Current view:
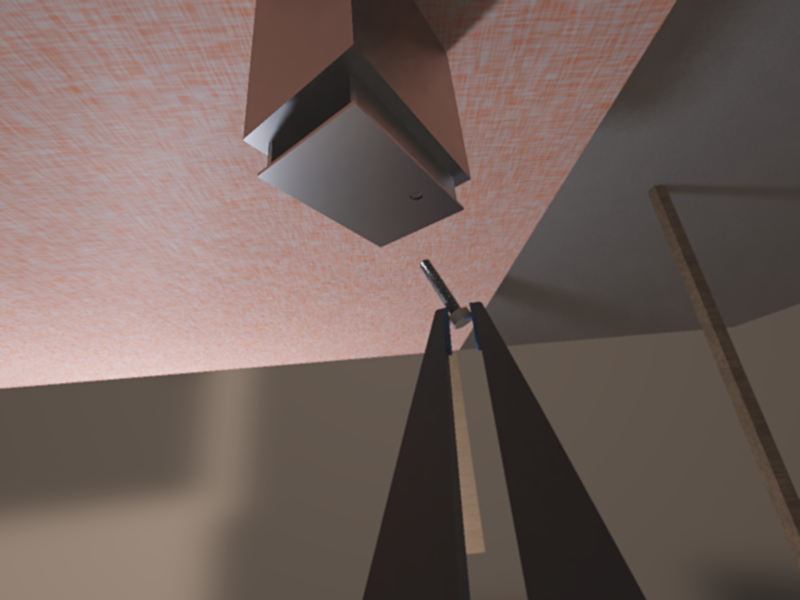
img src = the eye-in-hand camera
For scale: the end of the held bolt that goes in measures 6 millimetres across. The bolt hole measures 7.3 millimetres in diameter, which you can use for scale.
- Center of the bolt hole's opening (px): (416, 195)
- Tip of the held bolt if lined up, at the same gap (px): (424, 263)
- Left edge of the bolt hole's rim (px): (409, 196)

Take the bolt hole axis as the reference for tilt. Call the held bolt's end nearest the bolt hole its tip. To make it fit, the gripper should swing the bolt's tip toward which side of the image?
Right

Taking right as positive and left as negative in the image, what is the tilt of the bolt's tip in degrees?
-23°
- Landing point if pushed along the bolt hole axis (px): (415, 195)
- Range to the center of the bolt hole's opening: 20.2 cm
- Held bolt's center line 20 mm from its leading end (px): (445, 294)
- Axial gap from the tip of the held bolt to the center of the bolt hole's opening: 40 mm
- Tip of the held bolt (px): (424, 262)
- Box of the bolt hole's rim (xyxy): [409, 191, 423, 200]

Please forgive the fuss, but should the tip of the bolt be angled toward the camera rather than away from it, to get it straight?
Yes
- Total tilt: 23 degrees
